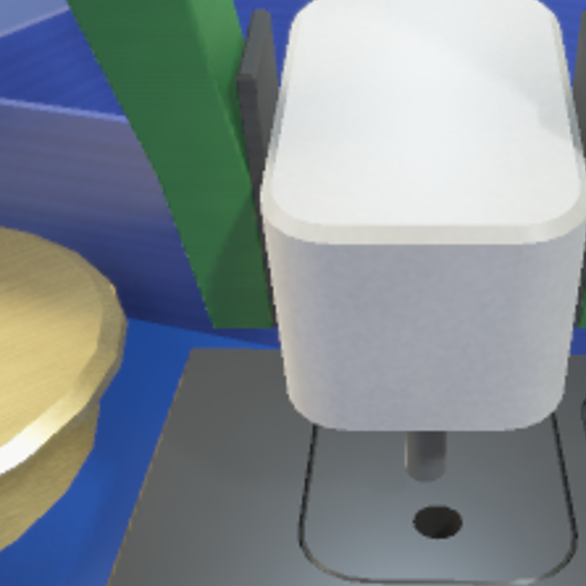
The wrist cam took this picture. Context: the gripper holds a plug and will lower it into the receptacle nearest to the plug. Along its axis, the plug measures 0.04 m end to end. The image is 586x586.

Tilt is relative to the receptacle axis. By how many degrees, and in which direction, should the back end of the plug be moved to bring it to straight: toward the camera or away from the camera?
13°, away from the camera
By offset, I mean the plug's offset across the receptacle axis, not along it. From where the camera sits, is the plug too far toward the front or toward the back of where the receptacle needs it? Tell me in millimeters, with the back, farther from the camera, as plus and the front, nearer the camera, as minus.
+1.0 mm
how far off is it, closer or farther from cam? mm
farther, 1.0 mm
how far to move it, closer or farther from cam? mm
closer, 1.0 mm
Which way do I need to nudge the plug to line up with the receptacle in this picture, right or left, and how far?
Right, 1.5 mm
